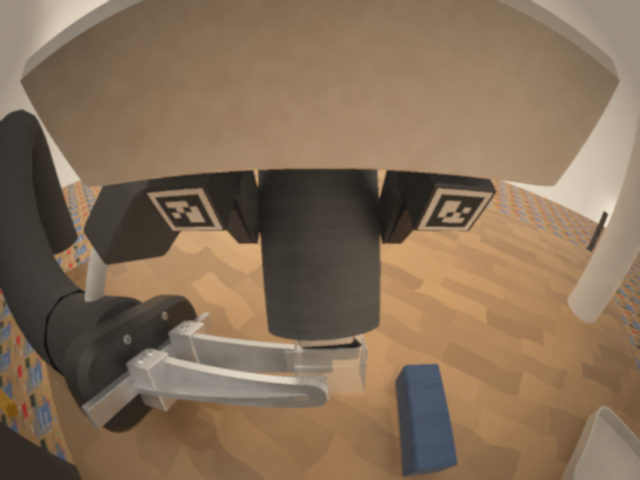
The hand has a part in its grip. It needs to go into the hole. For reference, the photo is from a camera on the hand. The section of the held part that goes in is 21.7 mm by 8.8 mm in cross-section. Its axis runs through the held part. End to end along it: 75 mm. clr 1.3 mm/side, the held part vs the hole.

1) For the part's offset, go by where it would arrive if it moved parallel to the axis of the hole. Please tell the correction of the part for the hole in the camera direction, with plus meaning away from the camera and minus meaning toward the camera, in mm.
+5.1 mm
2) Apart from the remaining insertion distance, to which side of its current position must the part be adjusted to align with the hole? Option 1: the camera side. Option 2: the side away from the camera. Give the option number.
2
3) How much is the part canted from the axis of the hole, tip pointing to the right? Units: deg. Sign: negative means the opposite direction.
2
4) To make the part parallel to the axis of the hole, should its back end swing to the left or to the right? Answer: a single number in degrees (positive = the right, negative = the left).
2
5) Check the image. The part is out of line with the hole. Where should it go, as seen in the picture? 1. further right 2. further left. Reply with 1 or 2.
1
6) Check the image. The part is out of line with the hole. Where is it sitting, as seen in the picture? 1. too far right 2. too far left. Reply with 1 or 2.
2
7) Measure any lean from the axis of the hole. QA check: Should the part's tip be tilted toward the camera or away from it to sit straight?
The tip should be tilted 2° away from the camera.
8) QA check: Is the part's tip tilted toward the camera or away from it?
The tip is tilted 2° toward the camera.
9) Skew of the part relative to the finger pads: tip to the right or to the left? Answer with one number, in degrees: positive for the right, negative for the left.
2
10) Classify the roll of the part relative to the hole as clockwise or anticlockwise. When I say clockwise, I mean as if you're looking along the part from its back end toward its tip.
anticlockwise
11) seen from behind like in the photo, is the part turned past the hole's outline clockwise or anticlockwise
anticlockwise
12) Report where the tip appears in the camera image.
(325,340)
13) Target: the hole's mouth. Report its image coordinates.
(330,341)
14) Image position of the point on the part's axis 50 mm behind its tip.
(320,213)
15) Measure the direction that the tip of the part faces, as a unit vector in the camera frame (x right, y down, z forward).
[0.04, 1.00, 0.09]
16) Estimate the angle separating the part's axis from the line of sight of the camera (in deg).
62 degrees
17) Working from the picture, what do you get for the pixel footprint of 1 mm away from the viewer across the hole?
1.1
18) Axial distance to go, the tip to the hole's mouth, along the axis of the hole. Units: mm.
3.2 mm
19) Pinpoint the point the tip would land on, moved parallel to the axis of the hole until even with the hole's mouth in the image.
(325,347)
